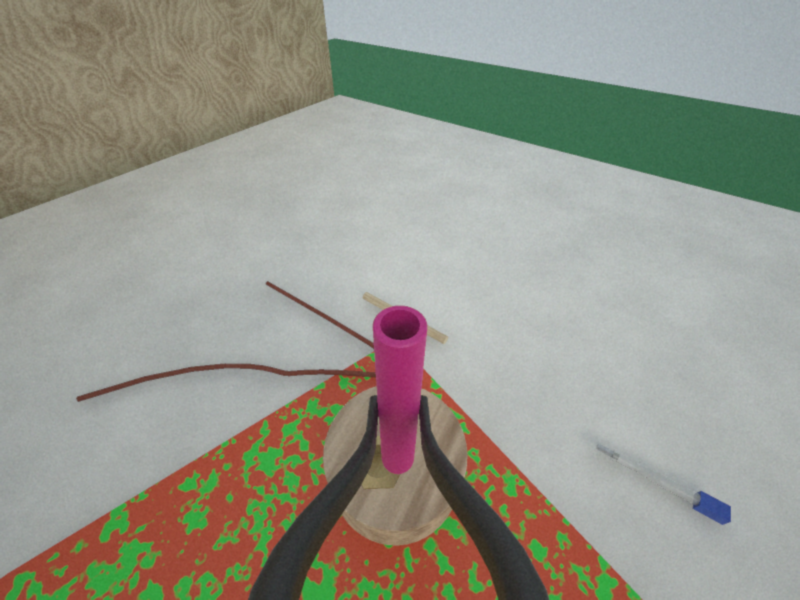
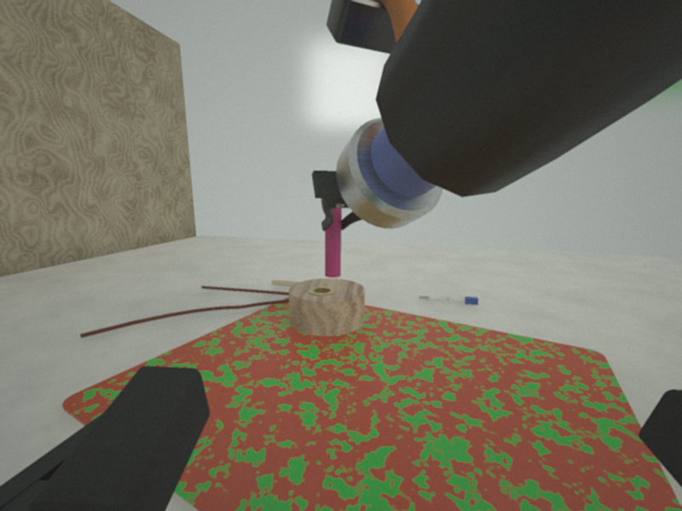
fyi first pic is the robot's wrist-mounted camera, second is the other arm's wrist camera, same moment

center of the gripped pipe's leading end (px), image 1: (397,456)
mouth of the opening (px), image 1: (378,460)
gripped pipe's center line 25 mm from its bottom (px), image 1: (398,432)
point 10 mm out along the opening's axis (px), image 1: (377,452)
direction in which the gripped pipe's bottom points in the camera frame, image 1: [-0.01, 0.71, 0.71]
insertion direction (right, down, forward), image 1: [0.00, 0.70, 0.71]
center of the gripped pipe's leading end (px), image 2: (332,275)
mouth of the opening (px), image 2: (321,290)
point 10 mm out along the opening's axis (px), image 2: (321,279)
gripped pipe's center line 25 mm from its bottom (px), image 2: (333,248)
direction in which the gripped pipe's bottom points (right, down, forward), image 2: [-0.01, 0.98, 0.20]
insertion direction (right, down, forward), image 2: [-0.01, 0.98, 0.20]
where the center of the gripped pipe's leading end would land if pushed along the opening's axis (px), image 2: (332,290)
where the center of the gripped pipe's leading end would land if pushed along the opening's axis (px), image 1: (397,468)

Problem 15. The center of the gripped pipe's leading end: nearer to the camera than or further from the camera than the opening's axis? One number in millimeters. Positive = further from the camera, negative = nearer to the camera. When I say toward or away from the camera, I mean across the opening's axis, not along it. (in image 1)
-4.1

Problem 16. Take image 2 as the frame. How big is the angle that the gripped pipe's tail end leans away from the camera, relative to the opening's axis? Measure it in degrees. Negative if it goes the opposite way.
0

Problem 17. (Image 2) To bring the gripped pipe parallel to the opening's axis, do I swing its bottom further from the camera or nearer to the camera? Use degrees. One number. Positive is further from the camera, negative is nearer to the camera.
0
